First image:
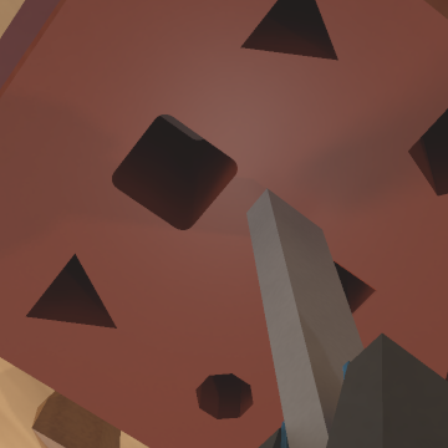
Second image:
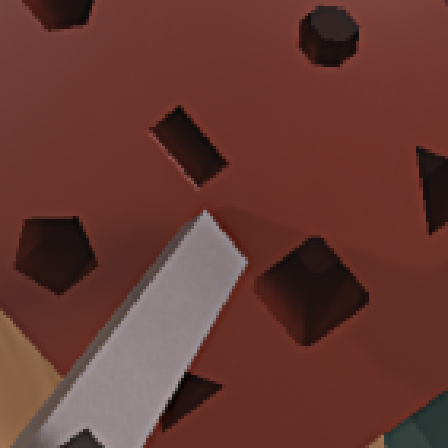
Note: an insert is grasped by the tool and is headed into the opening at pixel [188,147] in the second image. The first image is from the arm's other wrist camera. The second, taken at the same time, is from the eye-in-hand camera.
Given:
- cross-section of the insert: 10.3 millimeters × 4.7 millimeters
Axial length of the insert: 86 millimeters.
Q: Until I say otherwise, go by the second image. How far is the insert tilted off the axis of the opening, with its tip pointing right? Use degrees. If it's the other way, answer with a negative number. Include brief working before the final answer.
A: Tip at (216, 242)
30 mm back along its center line: (149, 342)
If it were straight, that would be at (177, 321)
The difference has a component of 29.9 px left
At about 8.12 px/mm, that's 29.9 / 8.12 = 3.7 mm
Its rear end leans asin(3.7 / 30) = 7° that way, so its tip points right
=> 7

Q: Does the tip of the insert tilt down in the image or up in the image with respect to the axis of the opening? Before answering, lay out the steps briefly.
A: Tip at (216, 242)
30 mm back along its center line: (149, 342)
If it were straight, that would be at (177, 321)
The difference has a component of 22.5 px down in the image
At about 7.67 px/mm, that's 22.5 / 7.67 = 2.9 mm
Its rear end leans asin(2.9 / 30) = 6° that way, so its tip points up in the image
=> Up

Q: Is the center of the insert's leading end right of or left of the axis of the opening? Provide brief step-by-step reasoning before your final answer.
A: Tip at (216, 242), opening at (188, 147)
Gap along the axis ≈ 3.3 mm
Pushed straight in, it lands at (219, 235)
Its miss has a component of 28.1 px right
Scale that way ≈ 6.46 px/mm
Offset = 28.1 / 6.46 = 4.3 mm
=> Right

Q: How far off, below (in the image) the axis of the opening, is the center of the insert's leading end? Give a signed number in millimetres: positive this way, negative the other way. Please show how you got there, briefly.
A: Tip at (216, 242), opening at (188, 147)
Gap along the axis ≈ 3.3 mm
Pushed straight in, it lands at (219, 235)
Its miss has a component of 88.4 px down in the image
Scale that way ≈ 6.27 px/mm
Offset = 88.4 / 6.27 = 14.1 mm
=> 14.1

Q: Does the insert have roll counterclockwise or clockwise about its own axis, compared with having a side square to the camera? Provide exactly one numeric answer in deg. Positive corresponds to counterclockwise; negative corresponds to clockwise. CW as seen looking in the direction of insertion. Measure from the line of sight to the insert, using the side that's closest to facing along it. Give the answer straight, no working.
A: -19

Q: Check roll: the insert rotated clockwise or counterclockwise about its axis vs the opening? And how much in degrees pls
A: 1° clockwise

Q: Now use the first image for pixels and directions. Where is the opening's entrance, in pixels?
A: (333, 284)

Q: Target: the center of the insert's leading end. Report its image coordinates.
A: (284, 219)

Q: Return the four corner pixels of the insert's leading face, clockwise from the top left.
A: (267, 192), (316, 228), (300, 246), (251, 210)

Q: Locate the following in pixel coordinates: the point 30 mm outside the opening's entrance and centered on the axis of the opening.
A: (340, 403)

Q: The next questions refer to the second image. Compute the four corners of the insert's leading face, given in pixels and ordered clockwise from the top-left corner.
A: (188, 225), (206, 213), (243, 259), (225, 271)

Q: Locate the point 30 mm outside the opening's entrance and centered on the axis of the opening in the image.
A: (143, 202)

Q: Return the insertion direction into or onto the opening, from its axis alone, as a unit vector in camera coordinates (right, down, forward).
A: [0.01, -0.18, 0.98]

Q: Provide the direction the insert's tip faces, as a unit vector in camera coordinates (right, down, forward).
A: [0.14, -0.28, 0.95]

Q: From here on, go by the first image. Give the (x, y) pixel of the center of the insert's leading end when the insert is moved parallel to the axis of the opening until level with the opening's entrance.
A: (284, 209)
